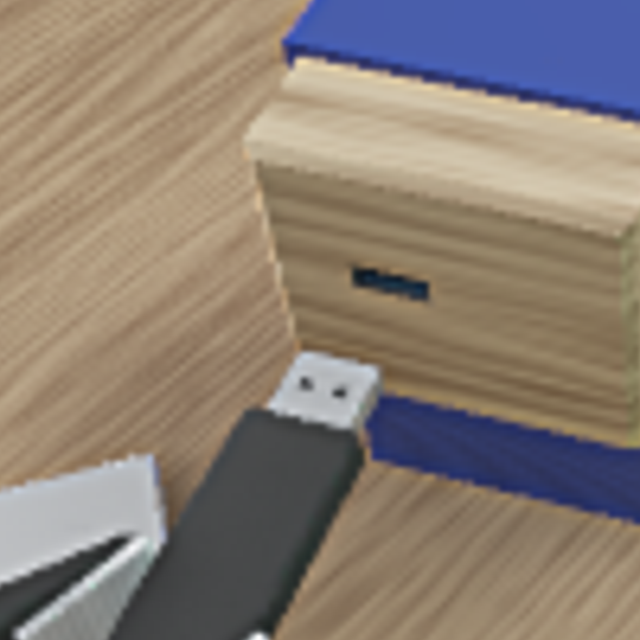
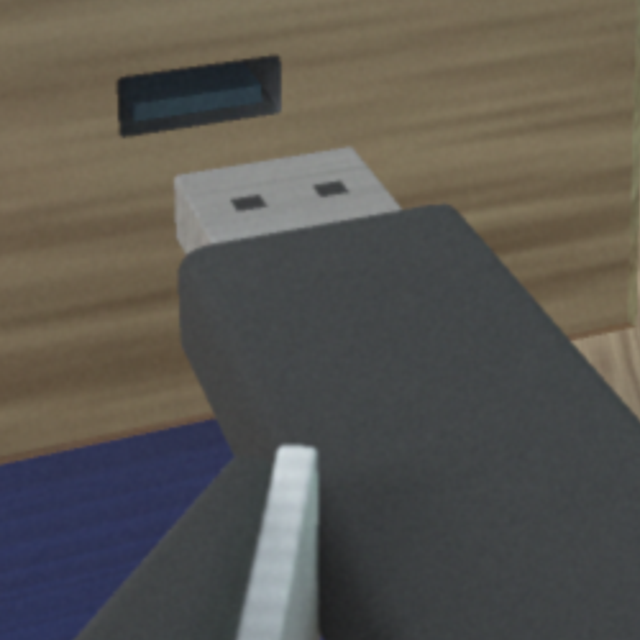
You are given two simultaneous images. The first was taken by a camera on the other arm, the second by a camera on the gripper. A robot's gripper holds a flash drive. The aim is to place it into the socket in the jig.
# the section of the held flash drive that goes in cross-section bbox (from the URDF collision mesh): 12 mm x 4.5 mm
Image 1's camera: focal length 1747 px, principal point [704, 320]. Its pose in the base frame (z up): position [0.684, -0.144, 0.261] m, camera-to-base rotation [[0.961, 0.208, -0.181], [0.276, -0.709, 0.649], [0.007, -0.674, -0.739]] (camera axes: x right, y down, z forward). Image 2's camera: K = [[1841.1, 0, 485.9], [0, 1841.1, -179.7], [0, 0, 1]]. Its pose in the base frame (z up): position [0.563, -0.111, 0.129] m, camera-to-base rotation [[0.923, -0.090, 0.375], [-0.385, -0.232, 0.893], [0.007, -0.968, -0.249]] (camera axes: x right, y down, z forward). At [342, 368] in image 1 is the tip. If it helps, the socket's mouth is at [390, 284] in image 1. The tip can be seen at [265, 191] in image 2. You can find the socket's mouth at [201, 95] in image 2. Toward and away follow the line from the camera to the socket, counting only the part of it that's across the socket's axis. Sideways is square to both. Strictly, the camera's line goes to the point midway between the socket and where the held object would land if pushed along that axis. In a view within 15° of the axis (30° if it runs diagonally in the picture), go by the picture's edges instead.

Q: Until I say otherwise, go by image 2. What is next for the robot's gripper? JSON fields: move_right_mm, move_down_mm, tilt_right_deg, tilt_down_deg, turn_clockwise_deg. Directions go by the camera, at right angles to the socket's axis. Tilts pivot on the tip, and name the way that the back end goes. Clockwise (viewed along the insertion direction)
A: {"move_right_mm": 0.0, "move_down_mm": 0.0, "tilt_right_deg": 0, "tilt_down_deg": 0, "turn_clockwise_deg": 0}

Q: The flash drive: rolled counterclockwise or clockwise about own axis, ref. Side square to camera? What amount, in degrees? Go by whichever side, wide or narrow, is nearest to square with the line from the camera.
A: clockwise, 29°
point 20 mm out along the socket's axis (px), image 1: [334, 384]
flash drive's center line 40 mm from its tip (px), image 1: [211, 600]
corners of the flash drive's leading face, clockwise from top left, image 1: [300, 348], [380, 367], [384, 388], [306, 369]
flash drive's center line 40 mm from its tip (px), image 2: [507, 554]
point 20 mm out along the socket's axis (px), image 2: [278, 210]
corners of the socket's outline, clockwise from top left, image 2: [116, 77], [280, 54], [282, 113], [119, 138]
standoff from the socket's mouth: 17.0 mm
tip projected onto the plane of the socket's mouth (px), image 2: [201, 95]
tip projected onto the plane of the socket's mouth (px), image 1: [390, 284]
